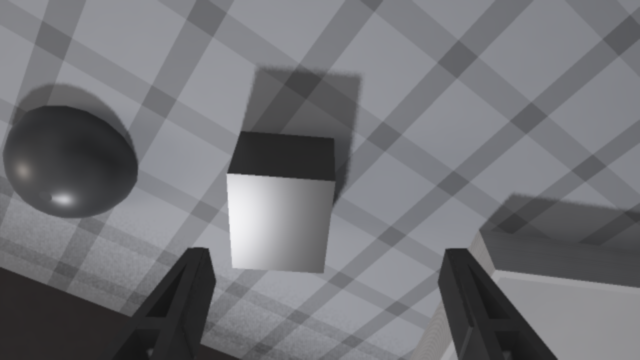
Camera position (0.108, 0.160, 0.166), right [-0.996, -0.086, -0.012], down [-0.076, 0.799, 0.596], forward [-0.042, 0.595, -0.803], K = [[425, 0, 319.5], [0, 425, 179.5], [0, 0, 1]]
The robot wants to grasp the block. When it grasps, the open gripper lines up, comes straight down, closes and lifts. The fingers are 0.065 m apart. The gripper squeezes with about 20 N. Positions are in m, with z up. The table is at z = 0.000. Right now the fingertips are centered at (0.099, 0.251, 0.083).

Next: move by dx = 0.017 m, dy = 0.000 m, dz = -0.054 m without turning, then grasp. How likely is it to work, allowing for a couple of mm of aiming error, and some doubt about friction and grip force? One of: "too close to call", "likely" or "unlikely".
unlikely

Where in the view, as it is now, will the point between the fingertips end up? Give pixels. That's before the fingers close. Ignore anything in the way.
(283, 154)
